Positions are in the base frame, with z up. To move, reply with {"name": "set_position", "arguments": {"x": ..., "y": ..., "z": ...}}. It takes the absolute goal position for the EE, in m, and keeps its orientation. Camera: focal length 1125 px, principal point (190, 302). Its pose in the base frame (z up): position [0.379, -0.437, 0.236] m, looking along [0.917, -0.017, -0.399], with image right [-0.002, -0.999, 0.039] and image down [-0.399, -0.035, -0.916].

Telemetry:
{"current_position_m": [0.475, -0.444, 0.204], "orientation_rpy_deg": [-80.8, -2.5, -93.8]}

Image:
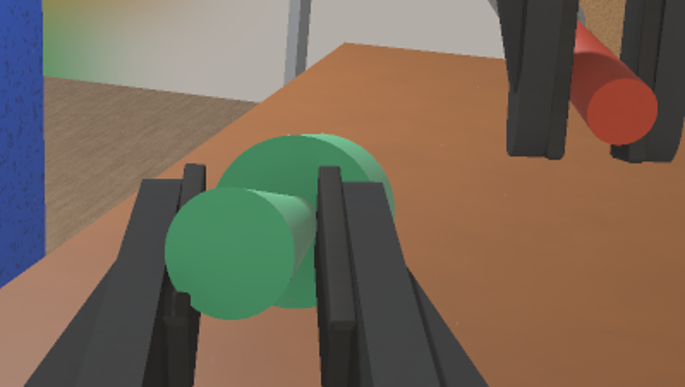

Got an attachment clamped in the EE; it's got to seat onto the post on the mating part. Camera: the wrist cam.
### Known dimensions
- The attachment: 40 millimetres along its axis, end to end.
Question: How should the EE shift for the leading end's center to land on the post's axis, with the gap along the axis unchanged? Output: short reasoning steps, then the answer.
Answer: Now at [0.475, -0.444, 0.204]
Move by [-0.004, -0.029, 0.012]
x: 0.475 - 0.004 = 0.471
y: -0.444 - 0.029 = -0.473
z: 0.204 + 0.012 = 0.216
=> {"name": "set_position", "arguments": {"x": 0.471, "y": -0.473, "z": 0.216}}
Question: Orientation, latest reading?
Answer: [-80.8, -2.5, -93.8]
